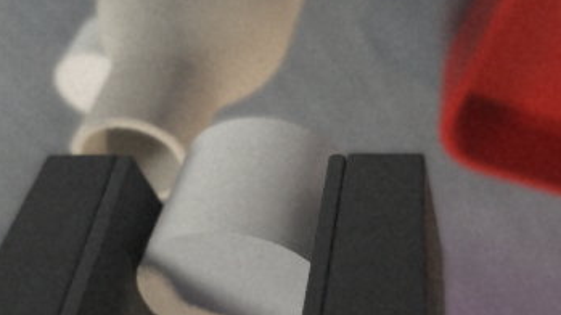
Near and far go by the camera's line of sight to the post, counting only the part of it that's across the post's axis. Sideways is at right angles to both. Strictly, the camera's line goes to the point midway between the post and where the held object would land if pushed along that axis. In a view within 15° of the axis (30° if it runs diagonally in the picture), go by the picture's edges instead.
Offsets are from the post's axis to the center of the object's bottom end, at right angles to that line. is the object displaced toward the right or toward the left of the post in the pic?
toward the right

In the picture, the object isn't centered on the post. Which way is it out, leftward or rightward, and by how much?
Rightward, 15.8 mm

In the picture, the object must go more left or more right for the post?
More left

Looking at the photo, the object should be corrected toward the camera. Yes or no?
No

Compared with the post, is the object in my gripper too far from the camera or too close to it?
It's too close to the camera.

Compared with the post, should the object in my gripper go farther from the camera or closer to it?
It should go farther from the camera.
